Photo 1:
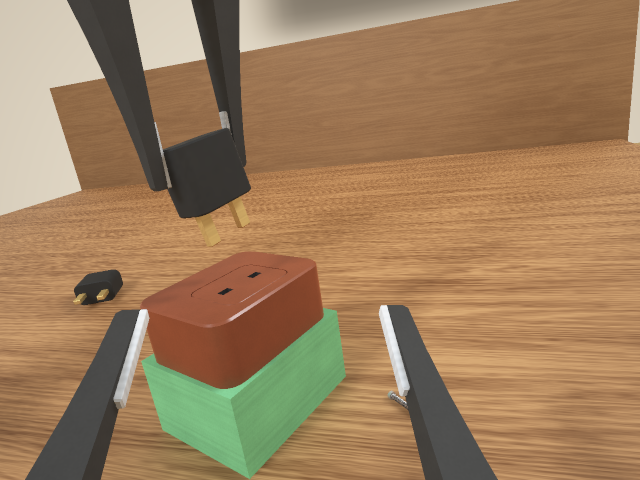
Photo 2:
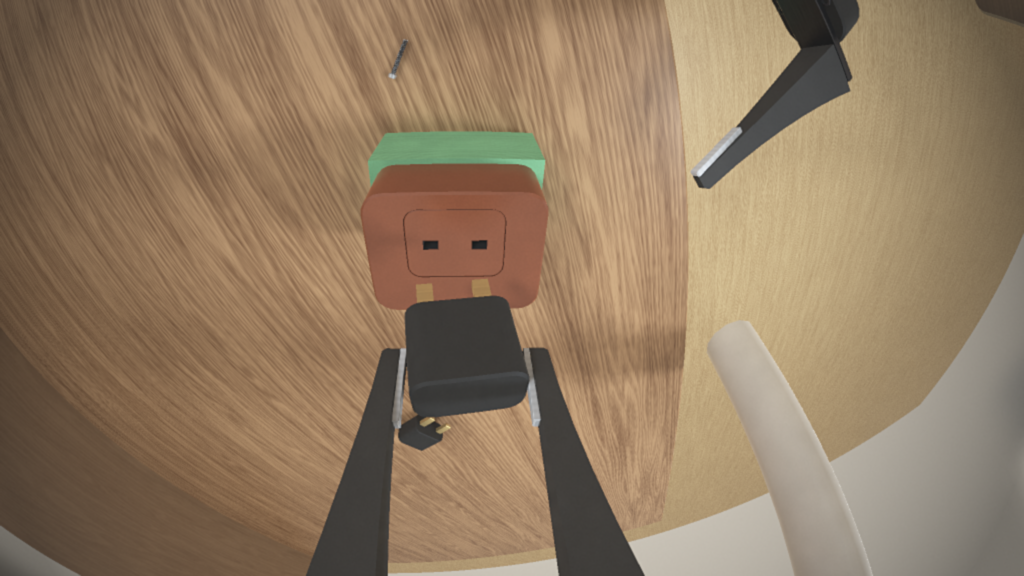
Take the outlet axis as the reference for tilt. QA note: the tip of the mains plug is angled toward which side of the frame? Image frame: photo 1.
Right
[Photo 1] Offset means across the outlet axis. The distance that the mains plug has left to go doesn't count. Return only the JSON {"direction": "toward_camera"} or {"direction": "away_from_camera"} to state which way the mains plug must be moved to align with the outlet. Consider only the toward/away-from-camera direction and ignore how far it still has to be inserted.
{"direction": "toward_camera"}
